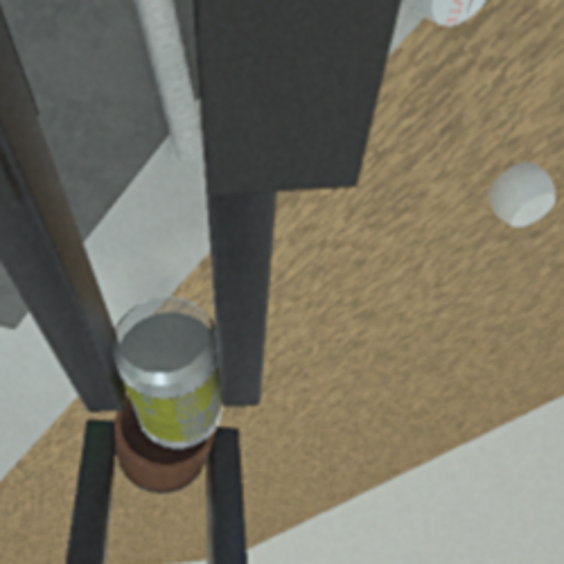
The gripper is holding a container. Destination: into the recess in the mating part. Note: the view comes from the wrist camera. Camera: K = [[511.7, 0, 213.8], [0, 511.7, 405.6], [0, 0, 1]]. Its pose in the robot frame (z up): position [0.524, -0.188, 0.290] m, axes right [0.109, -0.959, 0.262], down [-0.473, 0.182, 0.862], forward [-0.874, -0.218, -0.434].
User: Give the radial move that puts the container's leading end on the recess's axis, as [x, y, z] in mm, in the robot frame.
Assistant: [0.1, 4.2, -0.7]

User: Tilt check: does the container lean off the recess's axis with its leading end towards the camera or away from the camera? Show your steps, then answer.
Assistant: Leading end at (180, 411)
30 mm back along its center line: (169, 361)
If it were straight, that would be at (190, 359)
The difference has a component of 4.0 px towards the camera
At about 3.08 px/mm, that's 4.0 / 3.08 = 1.3 mm
Its back end leans asin(1.3 / 30) = 2° that way, so its leading end points away from the camera
Final answer: away

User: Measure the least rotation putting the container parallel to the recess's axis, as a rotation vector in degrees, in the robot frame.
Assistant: [0, -1, -11]

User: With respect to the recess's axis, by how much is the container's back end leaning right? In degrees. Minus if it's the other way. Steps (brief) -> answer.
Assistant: Leading end at (180, 411)
30 mm back along its center line: (169, 361)
If it were straight, that would be at (190, 359)
The difference has a component of 20.3 px left
At about 3.71 px/mm, that's 20.3 / 3.71 = 5.5 mm
Its back end leans asin(5.5 / 30) = 11° that way, so its leading end points right
Final answer: -11

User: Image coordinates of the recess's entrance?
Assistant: (165, 422)

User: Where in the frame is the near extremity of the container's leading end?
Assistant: (176, 444)

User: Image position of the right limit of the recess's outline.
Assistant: (209, 429)

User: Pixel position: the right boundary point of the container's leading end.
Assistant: (215, 414)

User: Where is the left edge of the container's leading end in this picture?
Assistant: (146, 409)

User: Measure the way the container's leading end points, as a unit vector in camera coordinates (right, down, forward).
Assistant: [0.04, 0.46, 0.89]

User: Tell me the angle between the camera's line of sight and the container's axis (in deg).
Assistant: 28°

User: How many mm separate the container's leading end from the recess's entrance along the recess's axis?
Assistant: 7.7 mm

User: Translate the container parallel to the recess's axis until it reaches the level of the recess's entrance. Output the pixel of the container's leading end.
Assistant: (178, 422)
